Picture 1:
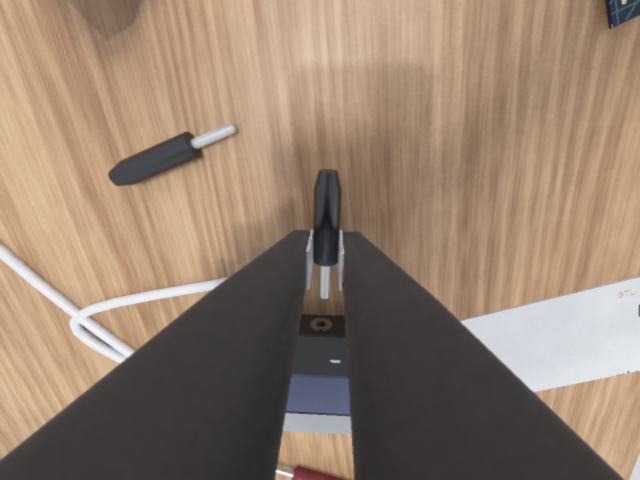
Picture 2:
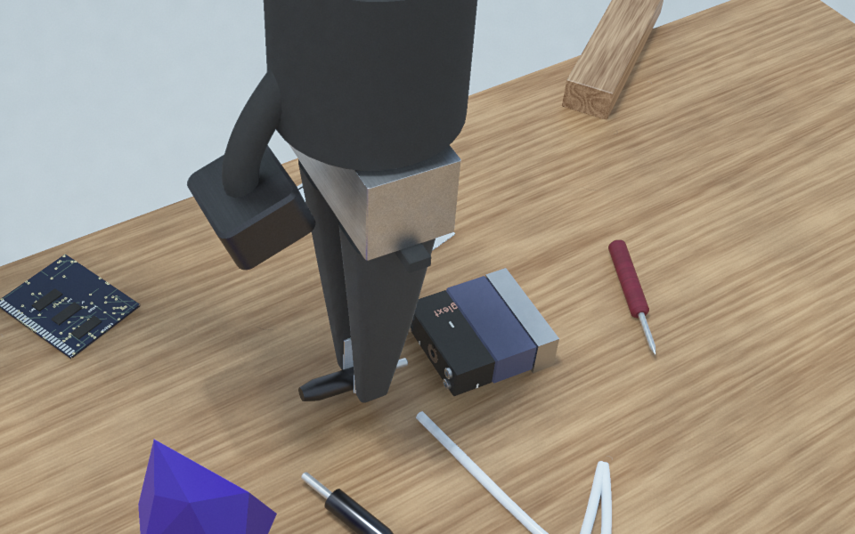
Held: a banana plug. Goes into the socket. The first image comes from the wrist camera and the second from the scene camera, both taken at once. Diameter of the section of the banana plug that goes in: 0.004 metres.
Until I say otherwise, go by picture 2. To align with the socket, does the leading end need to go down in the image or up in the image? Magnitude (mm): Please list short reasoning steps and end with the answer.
Leading end at [406, 361], socket at [432, 353]
Gap along the axis ≈ 13.4 mm
Pushed straight in, it lands at [431, 352]
Its miss has a component of 1.0 px up in the image
Scale that way ≈ 2.08 px/mm
Offset = 1.0 / 2.08 = 0.5 mm
Final answer: down, 0.5 mm

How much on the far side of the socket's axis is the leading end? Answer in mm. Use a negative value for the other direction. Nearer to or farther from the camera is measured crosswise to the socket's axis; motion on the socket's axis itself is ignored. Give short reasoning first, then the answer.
Picture 2: leading end at [406, 361], socket at [432, 353]
Picture 1: leading end at [324, 297], socket at [321, 324]
Let g be the gap along the axis, d the offset away from picture 2's camera, and s the offset downward in picture 2
s ≈ -0.5 mm
In picture 2 it looks 13.0 mm out along the axis: 0.94 g + 0.35 d = 13.0
In picture 1 it looks 1.2 mm across the axis (right is positive): 0.61 d - 0.79 s = 1.2
Solving: g = 13.3 mm, d = 1.3 mm
Final answer: 1.3

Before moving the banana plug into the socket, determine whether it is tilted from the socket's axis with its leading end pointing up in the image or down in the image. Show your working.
Leading end at [406, 361]
50 mm back along its center line: [310, 391]
If it were straight, that would be at [310, 395]
The difference has a component of 3.6 px up in the image
At about 2.17 px/mm, that's 3.6 / 2.17 = 1.7 mm
Its back end leans asin(1.7 / 50) = 2° that way, so its leading end points down in the image
Final answer: down

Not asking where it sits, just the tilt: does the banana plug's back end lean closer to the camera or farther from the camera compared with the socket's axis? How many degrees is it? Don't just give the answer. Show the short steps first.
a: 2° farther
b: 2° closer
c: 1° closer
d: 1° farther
Leading end at [406, 361]
50 mm back along its center line: [310, 391]
If it were straight, that would be at [310, 395]
The difference has a component of 1.0 px closer to the camera
At about 0.55 px/mm, that's 1.0 / 0.55 = 1.8 mm
Its back end leans asin(1.8 / 50) = 2° that way, so its leading end points farther from the camera
Final answer: b
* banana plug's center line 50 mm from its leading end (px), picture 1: [327, 183]
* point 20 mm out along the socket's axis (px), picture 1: [321, 284]
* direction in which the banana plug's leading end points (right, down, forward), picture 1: [-0.02, 0.92, 0.39]
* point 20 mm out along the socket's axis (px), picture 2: [395, 366]
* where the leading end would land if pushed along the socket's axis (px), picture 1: [323, 323]
